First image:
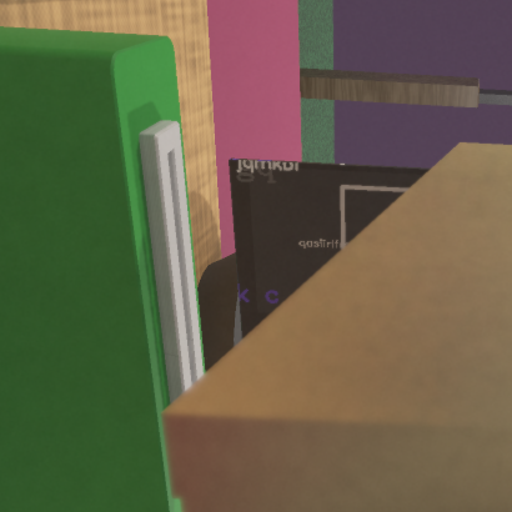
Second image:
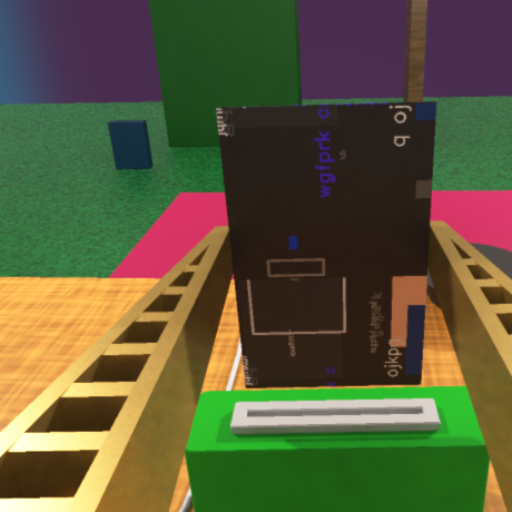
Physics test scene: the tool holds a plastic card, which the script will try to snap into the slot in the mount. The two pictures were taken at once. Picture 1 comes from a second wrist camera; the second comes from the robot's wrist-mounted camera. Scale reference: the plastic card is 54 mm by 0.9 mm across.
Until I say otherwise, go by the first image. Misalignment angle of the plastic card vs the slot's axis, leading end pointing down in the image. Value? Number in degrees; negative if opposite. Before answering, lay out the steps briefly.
Leading end at (239, 297)
10 mm back along its center line: (291, 299)
If it were straight, that would be at (291, 299)
The difference has a component of 0.1 px up in the image
At about 5.24 px/mm, that's 0.1 / 5.24 = 0.0 mm
Its tail end leans asin(0.0 / 10) = 0° that way
So: 0

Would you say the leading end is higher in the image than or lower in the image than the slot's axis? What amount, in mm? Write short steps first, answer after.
Leading end at (239, 297), slot at (185, 295)
Gap along the axis ≈ 10.2 mm
Pushed straight in, it lands at (185, 294)
Its miss has a component of 0.9 px up in the image
Scale that way ≈ 5.25 px/mm
Offset = 0.9 / 5.25 = 0.2 mm
So: 0.2 mm higher
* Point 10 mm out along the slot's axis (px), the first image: (238, 298)
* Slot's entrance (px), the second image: (334, 411)
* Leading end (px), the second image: (333, 386)
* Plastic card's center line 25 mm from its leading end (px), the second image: (331, 316)
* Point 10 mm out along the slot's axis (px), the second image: (334, 386)
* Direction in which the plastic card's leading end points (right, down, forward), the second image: [0.03, 0.91, 0.40]
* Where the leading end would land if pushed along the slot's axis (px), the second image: (333, 412)

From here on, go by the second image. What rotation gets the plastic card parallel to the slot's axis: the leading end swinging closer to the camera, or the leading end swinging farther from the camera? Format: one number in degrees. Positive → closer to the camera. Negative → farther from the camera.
0
